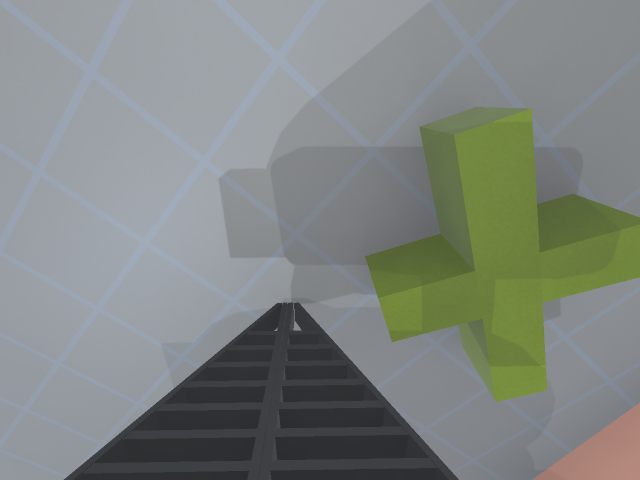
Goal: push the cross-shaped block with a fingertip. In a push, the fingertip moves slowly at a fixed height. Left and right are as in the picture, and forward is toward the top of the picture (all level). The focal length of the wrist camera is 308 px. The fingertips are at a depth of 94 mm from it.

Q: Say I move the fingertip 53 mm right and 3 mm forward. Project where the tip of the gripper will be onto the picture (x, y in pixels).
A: [463, 303]

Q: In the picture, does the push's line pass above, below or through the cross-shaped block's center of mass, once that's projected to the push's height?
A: Below it

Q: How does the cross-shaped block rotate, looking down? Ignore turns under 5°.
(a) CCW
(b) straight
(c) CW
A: a

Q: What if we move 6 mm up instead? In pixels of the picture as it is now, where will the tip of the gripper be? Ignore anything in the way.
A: [286, 324]
